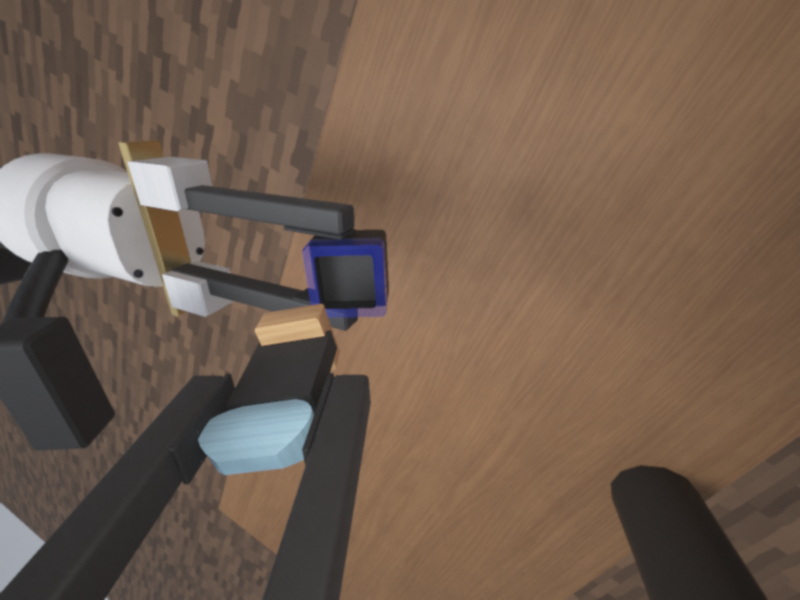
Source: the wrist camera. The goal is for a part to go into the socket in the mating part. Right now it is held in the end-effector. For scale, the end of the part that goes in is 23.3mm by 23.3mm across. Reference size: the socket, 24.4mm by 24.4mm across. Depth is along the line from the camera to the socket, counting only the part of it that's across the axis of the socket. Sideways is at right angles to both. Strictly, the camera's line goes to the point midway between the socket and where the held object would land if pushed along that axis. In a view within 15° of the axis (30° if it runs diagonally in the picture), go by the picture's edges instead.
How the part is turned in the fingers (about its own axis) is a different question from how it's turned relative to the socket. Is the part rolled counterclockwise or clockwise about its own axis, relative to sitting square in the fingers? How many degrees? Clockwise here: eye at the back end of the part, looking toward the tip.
counterclockwise, 9 degrees
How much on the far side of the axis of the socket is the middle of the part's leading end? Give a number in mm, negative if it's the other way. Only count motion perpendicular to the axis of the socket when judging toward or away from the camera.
+15.9
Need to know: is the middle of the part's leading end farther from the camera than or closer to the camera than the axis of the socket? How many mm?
farther, 15.9 mm
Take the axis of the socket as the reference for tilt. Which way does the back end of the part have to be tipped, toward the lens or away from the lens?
Toward the lens
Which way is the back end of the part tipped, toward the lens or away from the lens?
Away from the lens
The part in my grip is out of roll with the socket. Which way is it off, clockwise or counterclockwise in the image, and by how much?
Counterclockwise, by 9°.
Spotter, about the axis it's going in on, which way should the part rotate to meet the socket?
Clockwise
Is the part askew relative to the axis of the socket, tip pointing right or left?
left
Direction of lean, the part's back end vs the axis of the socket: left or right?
right
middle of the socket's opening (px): (345, 283)
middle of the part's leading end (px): (303, 332)
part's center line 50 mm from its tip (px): (260, 438)
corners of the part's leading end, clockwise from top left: (265, 312), (322, 303), (339, 350), (286, 358)
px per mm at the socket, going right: 2.4
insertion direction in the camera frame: [0.03, -0.46, 0.89]
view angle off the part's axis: 38 degrees
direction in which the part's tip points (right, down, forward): [0.01, -0.51, 0.86]
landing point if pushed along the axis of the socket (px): (316, 306)
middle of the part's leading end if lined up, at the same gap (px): (336, 307)
